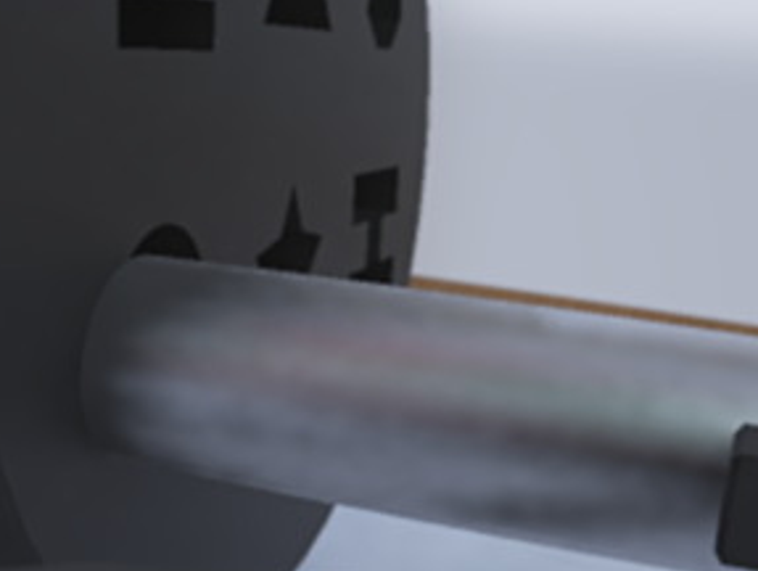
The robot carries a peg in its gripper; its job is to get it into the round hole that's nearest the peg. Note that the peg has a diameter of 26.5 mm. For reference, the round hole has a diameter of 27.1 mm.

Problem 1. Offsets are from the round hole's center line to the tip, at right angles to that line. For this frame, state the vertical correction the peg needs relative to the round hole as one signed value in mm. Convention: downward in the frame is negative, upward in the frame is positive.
+5 mm
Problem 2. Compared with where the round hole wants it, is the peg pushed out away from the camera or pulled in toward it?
Pulled in
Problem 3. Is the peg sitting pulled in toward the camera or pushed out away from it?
Pulled in toward the camera, 6 mm.
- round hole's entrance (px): (161, 323)
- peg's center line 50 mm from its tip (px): (516, 421)
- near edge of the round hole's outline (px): (111, 313)
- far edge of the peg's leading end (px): (180, 362)
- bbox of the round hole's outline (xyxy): [109, 223, 205, 421]
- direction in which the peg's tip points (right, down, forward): [-0.85, -0.13, 0.51]
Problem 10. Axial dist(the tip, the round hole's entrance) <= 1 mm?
yes
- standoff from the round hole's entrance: 0 mm
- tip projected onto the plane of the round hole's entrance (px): (134, 356)
